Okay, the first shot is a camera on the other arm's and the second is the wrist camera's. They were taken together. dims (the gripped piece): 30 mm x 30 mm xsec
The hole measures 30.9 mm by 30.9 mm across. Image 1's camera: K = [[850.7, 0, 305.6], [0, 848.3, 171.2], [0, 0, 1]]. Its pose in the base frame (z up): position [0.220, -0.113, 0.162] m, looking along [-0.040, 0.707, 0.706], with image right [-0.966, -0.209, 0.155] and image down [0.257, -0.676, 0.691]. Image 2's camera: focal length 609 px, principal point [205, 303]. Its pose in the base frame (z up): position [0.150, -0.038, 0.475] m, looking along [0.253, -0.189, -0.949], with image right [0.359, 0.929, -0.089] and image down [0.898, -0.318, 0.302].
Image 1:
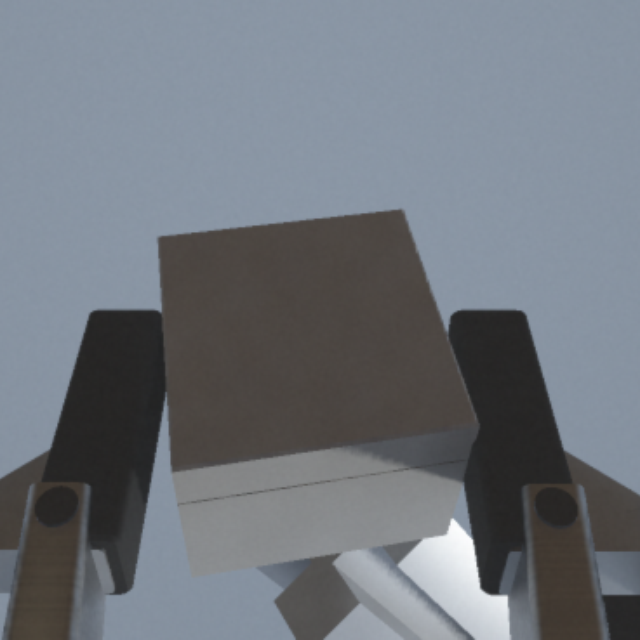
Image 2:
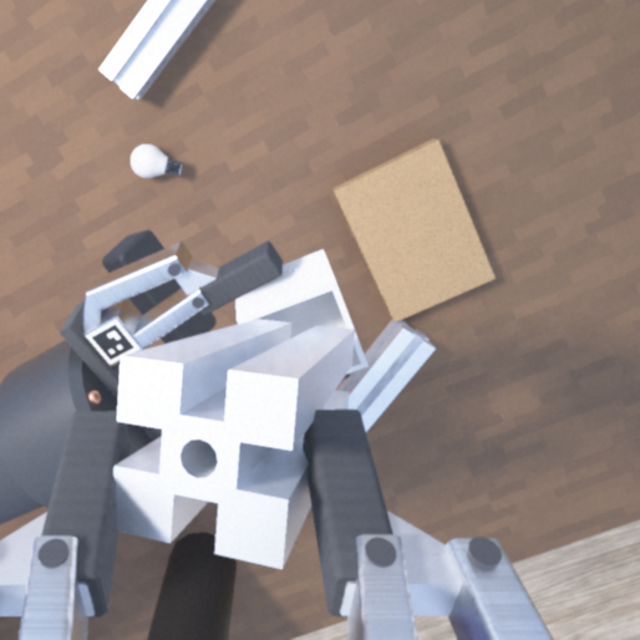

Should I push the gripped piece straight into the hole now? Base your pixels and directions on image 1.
No. Tilt the gripped piece's back end 30° left, pivoting on its leading end. Twist it 24° counterclockwise, as seen from its back end. Shift the gripped piece 5.2 mm left and 1.1 mm away from the camera. Then push it straight in.
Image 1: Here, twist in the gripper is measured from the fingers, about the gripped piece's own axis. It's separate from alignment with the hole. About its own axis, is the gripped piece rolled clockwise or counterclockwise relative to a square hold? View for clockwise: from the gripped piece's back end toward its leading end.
Clockwise
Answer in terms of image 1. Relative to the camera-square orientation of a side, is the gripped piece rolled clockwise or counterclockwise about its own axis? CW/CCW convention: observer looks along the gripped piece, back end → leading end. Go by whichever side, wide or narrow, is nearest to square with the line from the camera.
Counterclockwise
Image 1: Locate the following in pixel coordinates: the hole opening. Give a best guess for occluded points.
[300, 438]
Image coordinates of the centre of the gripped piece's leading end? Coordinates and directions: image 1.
[329, 517]
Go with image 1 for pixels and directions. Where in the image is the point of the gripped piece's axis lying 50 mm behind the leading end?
[445, 623]
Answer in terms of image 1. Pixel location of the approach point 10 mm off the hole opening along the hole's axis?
[299, 471]
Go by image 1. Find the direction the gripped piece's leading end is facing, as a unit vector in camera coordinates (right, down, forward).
[-0.48, -0.66, -0.58]
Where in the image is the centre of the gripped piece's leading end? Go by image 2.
[300, 372]
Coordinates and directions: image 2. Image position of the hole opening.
[303, 343]
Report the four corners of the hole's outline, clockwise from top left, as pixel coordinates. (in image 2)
[244, 322], [332, 290], [361, 363], [277, 392]
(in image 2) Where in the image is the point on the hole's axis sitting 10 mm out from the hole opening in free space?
[307, 359]
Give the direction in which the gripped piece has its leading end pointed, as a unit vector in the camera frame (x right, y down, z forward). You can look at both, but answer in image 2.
[0.33, -0.04, 0.94]
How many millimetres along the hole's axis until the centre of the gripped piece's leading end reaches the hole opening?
23.3 mm
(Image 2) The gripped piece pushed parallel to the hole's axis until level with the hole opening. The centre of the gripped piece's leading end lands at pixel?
[292, 334]
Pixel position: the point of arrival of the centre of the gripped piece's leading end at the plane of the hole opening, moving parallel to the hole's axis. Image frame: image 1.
[335, 447]
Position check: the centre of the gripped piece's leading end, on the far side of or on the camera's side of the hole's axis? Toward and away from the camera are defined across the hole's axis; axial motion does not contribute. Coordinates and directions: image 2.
Camera's side
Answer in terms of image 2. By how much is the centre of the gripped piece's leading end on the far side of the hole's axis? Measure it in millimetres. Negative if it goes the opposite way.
-4.4
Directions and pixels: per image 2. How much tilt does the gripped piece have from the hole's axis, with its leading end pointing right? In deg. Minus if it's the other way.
11
